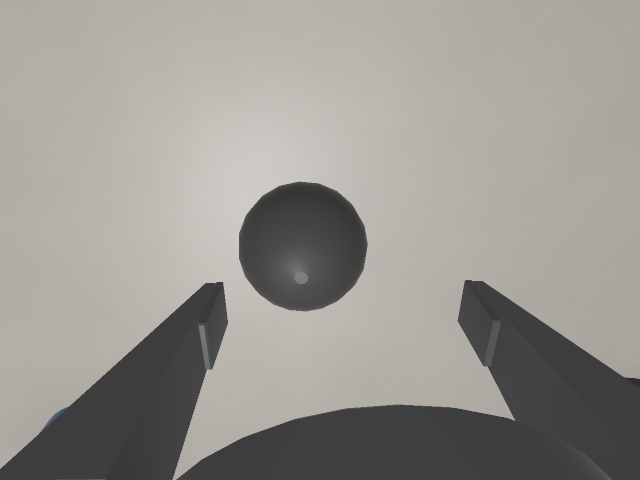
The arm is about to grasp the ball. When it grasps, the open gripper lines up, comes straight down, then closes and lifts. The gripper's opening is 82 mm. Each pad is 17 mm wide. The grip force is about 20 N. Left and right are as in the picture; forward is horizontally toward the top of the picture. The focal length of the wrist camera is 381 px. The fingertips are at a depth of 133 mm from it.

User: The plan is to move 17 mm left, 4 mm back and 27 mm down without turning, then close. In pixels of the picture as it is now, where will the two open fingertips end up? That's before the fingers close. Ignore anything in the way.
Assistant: (200, 274) and (396, 272)

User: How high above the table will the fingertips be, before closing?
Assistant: 60 mm

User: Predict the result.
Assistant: It slips out as the fingers close.

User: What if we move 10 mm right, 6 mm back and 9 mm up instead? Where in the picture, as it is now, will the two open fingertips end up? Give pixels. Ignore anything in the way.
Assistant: (251, 333) and (495, 330)

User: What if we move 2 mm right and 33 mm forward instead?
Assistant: (220, 211) and (481, 210)

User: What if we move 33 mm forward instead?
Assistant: (215, 214) and (476, 213)

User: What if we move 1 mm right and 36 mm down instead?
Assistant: (246, 256) and (434, 254)
